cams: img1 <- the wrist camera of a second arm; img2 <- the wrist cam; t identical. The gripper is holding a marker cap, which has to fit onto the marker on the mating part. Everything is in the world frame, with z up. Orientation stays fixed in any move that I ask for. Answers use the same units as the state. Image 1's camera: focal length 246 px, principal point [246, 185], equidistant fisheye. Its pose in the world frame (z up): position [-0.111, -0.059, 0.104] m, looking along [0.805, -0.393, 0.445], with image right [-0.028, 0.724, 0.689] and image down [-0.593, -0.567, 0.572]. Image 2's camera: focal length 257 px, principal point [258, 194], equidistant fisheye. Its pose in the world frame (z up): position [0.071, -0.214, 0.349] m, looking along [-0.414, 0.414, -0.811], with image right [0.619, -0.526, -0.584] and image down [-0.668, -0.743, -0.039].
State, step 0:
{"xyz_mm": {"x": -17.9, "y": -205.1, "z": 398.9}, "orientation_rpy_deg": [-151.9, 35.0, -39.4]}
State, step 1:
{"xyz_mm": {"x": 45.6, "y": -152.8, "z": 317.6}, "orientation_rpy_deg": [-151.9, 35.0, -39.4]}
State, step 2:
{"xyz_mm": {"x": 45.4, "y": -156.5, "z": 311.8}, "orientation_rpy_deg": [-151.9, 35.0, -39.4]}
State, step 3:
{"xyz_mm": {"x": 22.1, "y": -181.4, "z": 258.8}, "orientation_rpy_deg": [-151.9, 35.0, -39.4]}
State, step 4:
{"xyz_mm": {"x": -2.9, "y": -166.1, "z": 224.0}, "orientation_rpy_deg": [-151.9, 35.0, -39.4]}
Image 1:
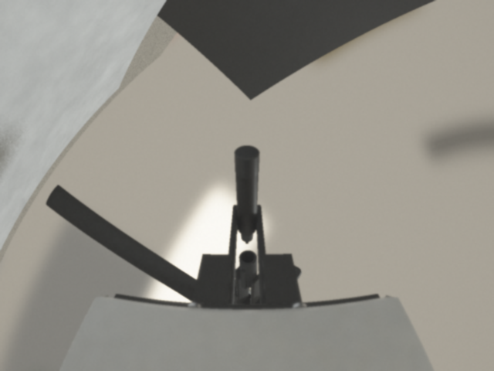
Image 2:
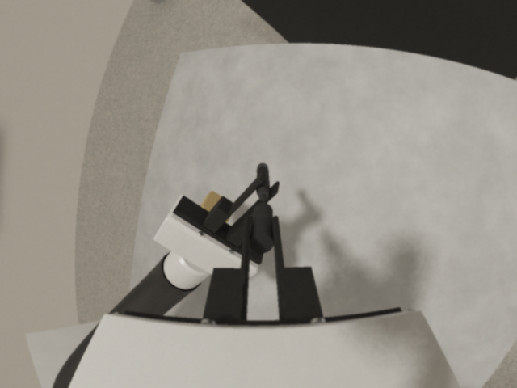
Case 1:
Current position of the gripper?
{"x": -2.9, "y": -166.1, "z": 224.0}

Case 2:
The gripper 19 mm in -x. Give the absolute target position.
{"x": -21.9, "y": -166.1, "z": 224.0}

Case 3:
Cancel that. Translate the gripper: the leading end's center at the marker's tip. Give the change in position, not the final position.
{"x": -1.7, "y": 12.0, "z": -13.5}
